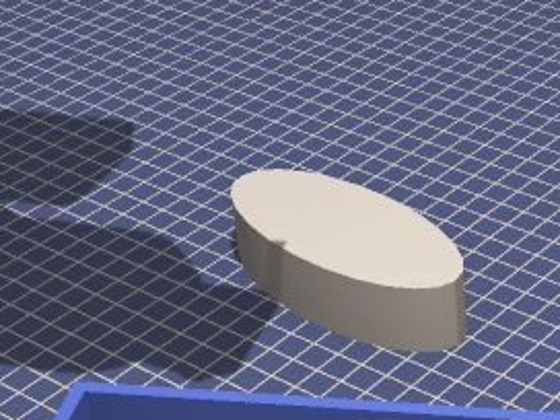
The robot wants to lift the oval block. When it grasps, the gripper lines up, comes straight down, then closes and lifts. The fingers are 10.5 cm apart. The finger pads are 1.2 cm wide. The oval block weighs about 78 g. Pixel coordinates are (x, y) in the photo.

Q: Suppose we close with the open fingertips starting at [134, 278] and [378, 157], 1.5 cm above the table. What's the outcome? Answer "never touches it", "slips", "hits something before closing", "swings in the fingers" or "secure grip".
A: secure grip
